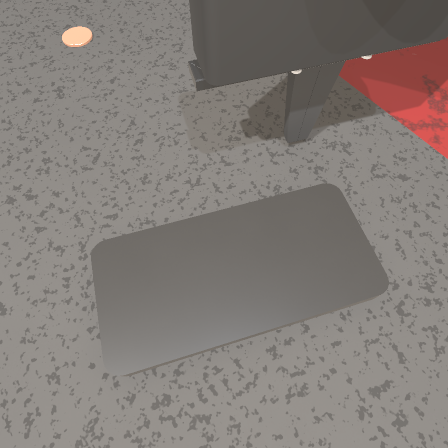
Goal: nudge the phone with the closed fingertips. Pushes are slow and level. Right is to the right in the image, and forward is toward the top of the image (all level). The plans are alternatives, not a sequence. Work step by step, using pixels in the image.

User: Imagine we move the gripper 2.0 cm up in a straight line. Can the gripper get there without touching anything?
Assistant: Path of the gripper's tip: (295, 138) to (302, 113)
Height above the table: 0.4 cm to 2.5 cm
Nothing is in the way.
Answer: Yes

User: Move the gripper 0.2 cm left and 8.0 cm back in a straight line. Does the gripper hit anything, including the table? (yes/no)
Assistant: Path of the gripper's tip: (295, 138) to (307, 258)
Height above the table: 0.4 cm to 0.4 cm
After 3.9 cm, a finger hits the phone at (291, 192).
Answer: yes

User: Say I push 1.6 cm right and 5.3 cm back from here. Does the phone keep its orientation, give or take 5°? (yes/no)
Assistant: Center of mass: (236, 269)
Path: (295, 138) to (333, 213)
Looking along the push, its line passes 6.1 cm left of the center of mass.
Pushing on the left turns it clockwise.
Answer: no
